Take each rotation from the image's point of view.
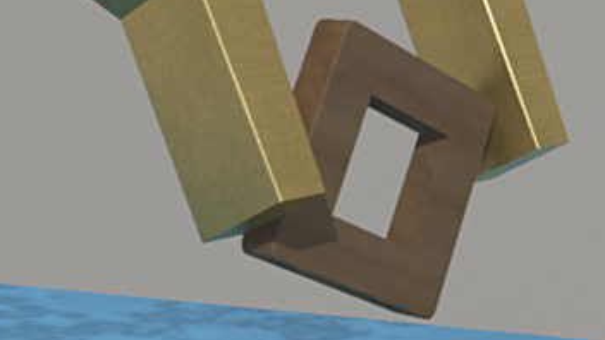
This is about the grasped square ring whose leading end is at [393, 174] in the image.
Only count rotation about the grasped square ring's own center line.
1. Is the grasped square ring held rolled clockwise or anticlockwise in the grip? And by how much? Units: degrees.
27 deg clockwise

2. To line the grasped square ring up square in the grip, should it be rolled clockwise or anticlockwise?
Anticlockwise
